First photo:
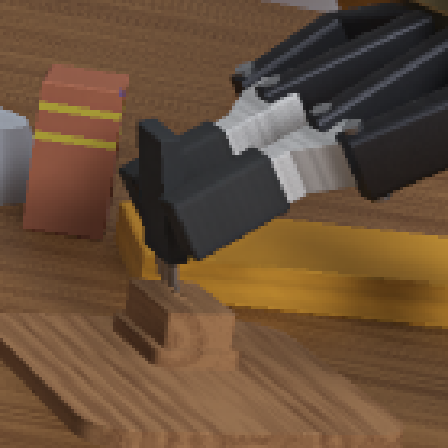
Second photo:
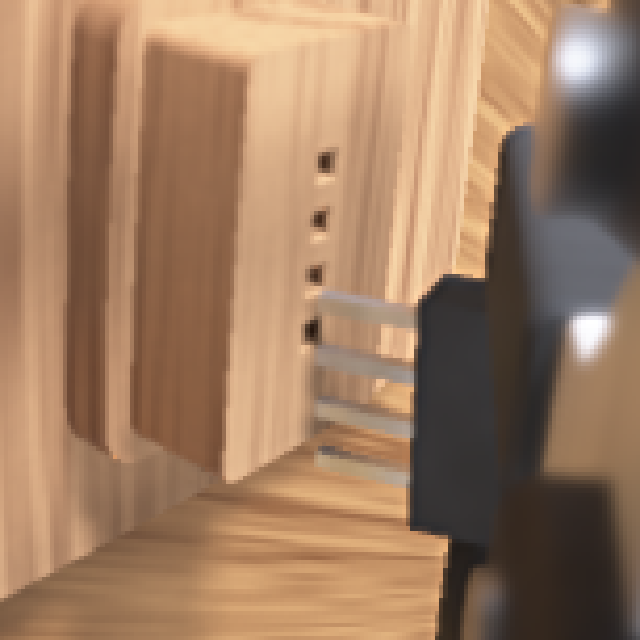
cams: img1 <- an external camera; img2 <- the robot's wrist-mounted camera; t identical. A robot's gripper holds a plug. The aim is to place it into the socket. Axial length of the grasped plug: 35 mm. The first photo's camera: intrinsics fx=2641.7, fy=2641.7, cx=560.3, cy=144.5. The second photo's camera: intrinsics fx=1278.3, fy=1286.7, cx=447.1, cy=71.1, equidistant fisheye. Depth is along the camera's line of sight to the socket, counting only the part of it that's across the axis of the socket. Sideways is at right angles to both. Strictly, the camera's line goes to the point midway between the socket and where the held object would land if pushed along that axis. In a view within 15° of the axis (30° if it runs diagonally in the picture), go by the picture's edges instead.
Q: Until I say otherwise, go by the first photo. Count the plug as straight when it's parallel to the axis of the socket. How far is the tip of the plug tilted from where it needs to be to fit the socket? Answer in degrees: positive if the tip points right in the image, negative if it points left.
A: +11°
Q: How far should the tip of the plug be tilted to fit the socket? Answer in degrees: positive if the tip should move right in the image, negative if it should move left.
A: -11°
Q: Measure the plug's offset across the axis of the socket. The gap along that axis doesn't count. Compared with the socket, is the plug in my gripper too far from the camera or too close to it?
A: It's too far from the camera.
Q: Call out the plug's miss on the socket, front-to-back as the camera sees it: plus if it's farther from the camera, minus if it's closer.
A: +7.5 mm
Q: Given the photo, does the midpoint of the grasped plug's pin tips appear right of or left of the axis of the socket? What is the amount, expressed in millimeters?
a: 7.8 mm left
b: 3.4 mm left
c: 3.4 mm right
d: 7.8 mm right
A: b
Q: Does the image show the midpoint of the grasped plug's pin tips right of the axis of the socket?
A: No
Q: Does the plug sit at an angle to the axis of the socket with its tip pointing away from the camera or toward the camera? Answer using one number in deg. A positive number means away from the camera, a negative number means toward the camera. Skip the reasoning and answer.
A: 9
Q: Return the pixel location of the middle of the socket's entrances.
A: (182, 296)
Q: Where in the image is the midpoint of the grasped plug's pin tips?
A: (167, 283)
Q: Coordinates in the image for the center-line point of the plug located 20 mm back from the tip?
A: (162, 194)
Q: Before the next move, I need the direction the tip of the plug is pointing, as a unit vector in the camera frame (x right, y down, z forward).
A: [0.01, 0.94, 0.33]
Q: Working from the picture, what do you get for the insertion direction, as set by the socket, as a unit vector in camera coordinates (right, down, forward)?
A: [-0.17, 0.97, 0.17]
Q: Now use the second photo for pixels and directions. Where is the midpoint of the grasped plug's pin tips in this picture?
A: (319, 380)
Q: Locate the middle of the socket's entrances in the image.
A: (319, 252)
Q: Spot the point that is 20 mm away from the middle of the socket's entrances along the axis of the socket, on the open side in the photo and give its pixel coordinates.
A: (630, 364)
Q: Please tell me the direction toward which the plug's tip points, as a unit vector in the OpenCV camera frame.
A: [-0.95, -0.12, 0.30]
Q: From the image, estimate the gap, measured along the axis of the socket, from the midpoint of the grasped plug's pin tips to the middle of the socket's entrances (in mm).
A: 0.6
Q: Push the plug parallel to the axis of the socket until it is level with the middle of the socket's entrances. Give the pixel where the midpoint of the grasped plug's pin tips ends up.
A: (311, 376)
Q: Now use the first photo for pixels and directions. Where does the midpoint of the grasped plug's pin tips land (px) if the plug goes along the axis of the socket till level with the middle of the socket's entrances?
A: (167, 285)
